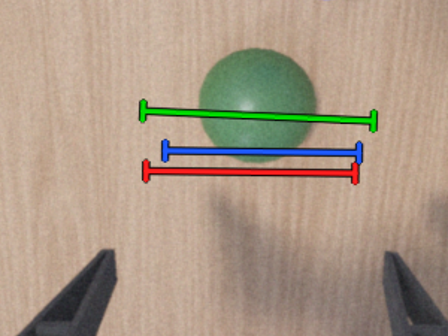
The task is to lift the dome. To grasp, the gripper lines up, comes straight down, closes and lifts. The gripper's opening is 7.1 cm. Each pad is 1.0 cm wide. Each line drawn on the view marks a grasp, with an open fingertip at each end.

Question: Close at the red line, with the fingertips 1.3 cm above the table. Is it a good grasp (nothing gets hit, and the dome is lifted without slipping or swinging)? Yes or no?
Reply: No
